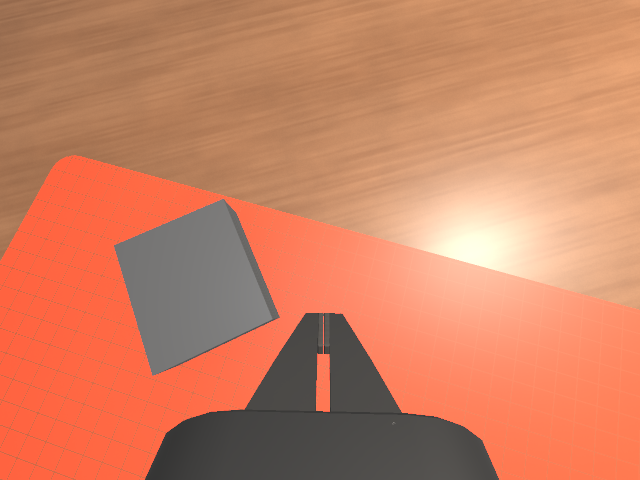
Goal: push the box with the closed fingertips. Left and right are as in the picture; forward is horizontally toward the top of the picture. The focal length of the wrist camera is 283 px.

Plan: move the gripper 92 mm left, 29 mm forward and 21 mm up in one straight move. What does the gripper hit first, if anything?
The box

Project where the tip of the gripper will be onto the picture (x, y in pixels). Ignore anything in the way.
(113, 250)
